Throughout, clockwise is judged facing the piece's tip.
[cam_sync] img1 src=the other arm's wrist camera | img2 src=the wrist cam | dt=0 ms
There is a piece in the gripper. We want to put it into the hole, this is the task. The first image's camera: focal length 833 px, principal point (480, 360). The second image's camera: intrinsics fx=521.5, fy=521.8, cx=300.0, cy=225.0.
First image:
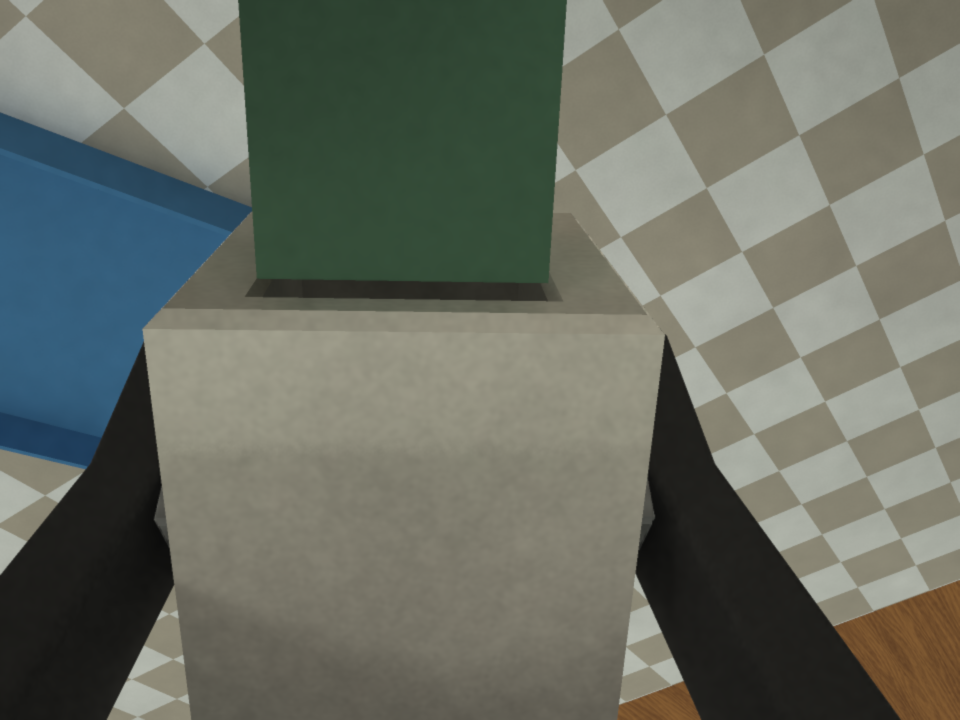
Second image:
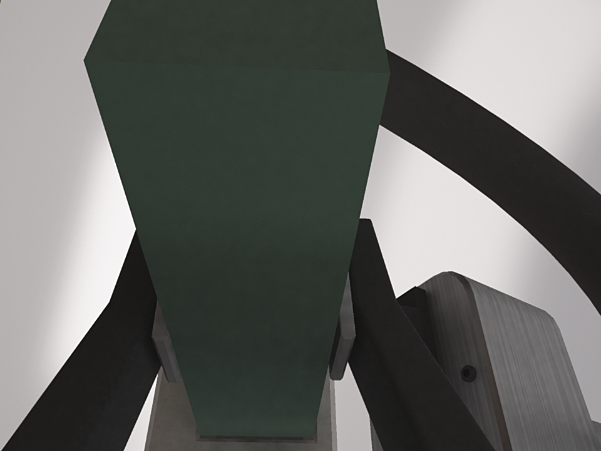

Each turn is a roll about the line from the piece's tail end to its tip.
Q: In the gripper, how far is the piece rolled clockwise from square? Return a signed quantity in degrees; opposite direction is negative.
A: -2

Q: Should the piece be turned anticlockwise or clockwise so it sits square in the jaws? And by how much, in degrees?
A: 2° clockwise
